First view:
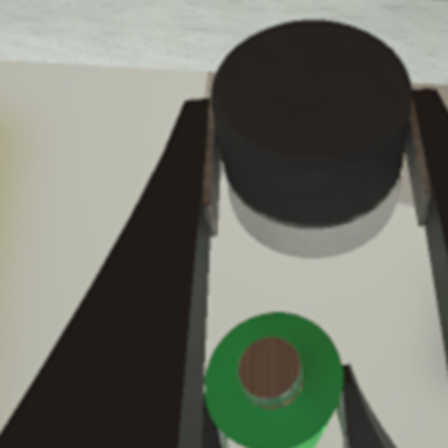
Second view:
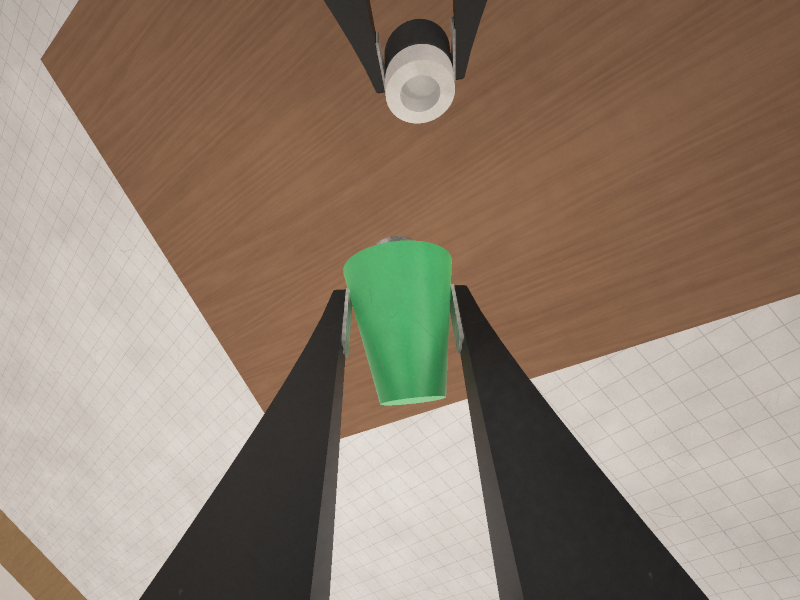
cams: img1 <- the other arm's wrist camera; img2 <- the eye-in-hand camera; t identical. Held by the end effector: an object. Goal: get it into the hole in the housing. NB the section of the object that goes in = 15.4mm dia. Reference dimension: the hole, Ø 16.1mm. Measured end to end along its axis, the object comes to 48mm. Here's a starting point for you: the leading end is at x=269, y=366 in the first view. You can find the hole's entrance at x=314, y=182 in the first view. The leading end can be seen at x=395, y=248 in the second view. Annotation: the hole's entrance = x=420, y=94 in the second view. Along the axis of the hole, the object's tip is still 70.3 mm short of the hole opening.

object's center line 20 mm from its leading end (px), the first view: x=279, y=394
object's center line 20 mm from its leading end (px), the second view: x=402, y=305
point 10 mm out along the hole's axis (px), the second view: x=421, y=113
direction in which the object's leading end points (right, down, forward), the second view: [-0.10, -0.93, 0.35]
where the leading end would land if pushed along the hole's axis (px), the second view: x=389, y=91
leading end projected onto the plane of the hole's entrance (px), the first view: x=240, y=206
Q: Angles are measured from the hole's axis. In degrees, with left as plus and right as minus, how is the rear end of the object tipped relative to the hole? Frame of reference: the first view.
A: -4°
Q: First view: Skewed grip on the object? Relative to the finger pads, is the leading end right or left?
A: left
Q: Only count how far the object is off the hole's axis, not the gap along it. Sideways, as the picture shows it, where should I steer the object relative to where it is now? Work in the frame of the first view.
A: Further right
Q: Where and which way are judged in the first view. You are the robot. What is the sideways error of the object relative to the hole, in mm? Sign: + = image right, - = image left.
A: -12.1 mm
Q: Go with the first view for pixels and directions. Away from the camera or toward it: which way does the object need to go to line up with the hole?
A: away
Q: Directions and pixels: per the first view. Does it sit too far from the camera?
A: No.
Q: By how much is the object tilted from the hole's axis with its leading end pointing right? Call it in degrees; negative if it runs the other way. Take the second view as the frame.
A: -4
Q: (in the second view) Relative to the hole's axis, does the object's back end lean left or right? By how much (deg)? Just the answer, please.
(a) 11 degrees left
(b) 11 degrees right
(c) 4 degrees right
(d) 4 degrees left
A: c
